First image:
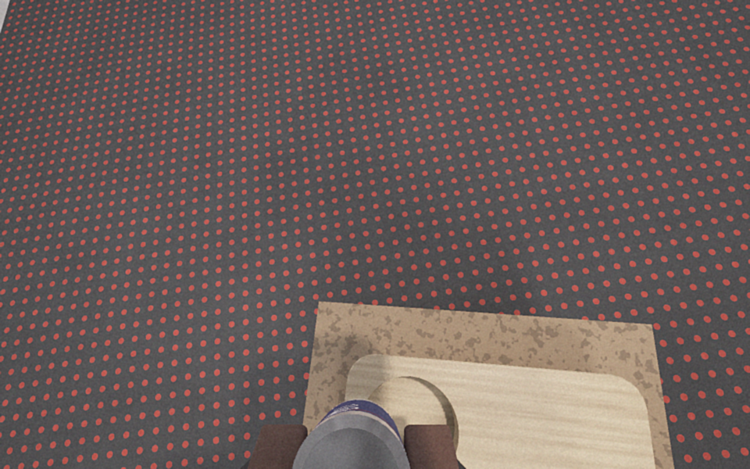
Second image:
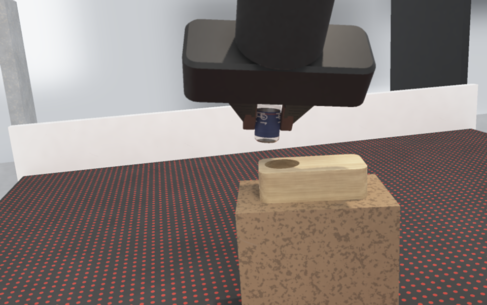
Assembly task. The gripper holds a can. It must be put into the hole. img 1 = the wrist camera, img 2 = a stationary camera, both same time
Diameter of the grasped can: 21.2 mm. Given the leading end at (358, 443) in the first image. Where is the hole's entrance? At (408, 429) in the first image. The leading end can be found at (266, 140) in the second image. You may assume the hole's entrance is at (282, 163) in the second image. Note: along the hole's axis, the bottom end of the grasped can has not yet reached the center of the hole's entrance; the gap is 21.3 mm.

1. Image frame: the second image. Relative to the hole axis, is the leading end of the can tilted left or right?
Left
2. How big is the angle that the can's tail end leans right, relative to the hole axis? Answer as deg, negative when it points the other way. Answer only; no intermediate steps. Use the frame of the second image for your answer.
+6.0
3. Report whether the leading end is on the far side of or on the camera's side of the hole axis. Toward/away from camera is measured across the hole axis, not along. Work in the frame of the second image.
Camera's side
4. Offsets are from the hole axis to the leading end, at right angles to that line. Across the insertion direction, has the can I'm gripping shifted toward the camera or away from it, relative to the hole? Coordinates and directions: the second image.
It has shifted toward the camera.
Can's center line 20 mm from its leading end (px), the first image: (354, 463)
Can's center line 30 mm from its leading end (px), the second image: (268, 105)
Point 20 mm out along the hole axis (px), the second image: (281, 141)
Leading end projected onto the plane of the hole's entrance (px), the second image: (267, 164)
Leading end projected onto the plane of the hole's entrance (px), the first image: (368, 429)
